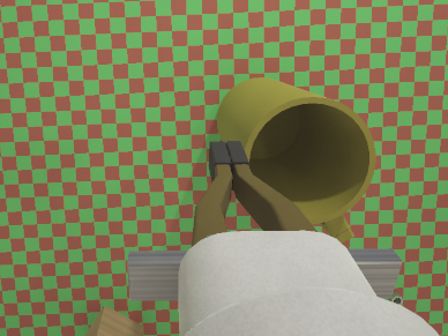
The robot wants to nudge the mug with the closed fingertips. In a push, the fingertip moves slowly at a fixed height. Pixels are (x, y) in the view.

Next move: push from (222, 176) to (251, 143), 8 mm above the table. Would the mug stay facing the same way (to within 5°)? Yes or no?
Yes
